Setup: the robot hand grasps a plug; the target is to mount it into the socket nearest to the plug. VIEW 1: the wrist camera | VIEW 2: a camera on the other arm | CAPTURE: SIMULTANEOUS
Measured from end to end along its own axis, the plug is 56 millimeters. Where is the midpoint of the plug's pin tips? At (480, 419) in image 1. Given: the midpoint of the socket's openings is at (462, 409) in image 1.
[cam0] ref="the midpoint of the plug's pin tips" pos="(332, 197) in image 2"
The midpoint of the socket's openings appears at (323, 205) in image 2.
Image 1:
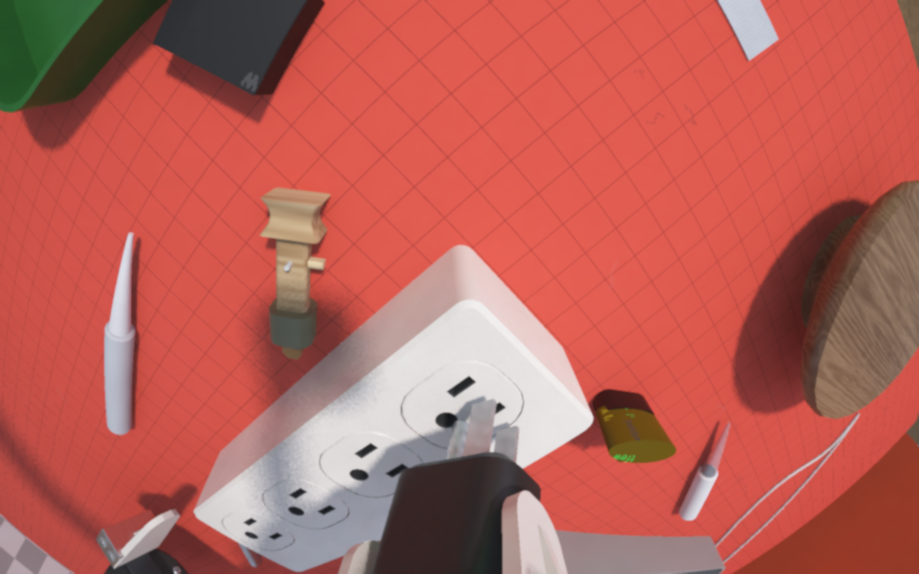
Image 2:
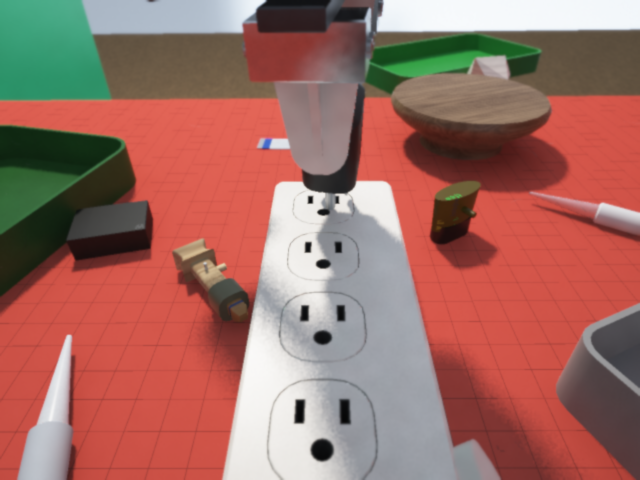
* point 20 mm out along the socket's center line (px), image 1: (467, 466)
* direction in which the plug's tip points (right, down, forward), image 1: [0.16, -0.59, 0.79]
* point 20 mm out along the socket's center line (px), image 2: (323, 167)
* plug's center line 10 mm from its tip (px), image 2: (332, 183)
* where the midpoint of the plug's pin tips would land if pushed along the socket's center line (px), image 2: (332, 202)
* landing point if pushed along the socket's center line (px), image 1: (479, 412)

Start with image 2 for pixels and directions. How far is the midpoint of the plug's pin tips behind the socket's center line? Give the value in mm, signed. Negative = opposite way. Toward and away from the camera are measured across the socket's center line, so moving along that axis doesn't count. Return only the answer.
+2.5

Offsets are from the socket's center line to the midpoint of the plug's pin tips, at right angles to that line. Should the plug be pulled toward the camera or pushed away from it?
pulled

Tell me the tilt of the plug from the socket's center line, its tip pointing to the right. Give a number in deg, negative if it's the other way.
0

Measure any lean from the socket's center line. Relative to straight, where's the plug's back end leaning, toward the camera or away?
It's leaning toward the camera.

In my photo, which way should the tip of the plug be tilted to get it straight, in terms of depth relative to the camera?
Toward the camera

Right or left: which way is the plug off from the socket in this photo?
It's off to the right.

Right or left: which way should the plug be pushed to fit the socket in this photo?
It should be pushed to the left.

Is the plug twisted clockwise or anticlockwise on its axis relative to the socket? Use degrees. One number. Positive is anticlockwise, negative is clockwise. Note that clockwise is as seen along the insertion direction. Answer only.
-9

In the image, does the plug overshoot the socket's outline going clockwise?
Yes.
